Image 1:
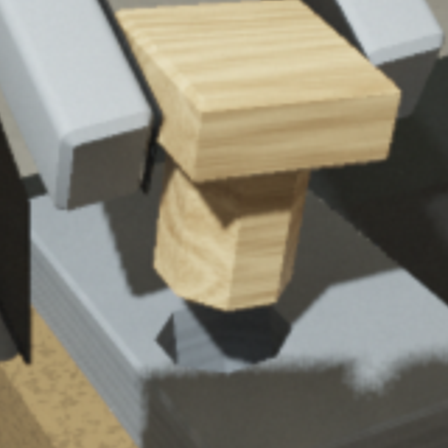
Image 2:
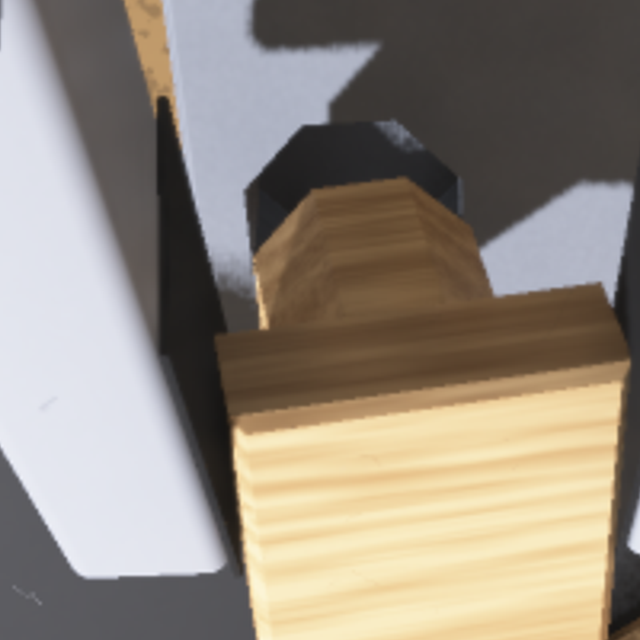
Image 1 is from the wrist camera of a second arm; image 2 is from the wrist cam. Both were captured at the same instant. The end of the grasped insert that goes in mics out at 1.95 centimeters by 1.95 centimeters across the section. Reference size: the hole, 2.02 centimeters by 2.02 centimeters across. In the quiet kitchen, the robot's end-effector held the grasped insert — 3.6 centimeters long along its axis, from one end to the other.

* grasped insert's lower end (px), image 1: (222, 275)
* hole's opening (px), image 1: (223, 333)
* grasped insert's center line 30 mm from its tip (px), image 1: (249, 87)
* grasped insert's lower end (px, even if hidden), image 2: (363, 276)
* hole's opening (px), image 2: (355, 227)
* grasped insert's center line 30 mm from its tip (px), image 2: (424, 498)
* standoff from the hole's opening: 0.0098 m
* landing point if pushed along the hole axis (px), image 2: (363, 221)
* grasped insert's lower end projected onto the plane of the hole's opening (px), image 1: (226, 330)
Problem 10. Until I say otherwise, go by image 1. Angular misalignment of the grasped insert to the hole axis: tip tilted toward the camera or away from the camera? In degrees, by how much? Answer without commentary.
away, 1.5°
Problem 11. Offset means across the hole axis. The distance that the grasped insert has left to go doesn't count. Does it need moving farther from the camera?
No.
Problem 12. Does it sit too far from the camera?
Yes.
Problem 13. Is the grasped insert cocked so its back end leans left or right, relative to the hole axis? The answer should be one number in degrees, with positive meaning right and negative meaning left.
10.6
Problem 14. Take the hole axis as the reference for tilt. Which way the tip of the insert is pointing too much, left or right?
It points too much to the left.
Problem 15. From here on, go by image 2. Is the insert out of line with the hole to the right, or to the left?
right
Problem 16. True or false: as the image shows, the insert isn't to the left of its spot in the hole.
True
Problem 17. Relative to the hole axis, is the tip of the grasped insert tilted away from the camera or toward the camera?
toward
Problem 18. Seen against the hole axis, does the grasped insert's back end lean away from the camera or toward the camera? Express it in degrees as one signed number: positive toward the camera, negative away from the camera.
-5.0
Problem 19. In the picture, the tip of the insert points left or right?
left
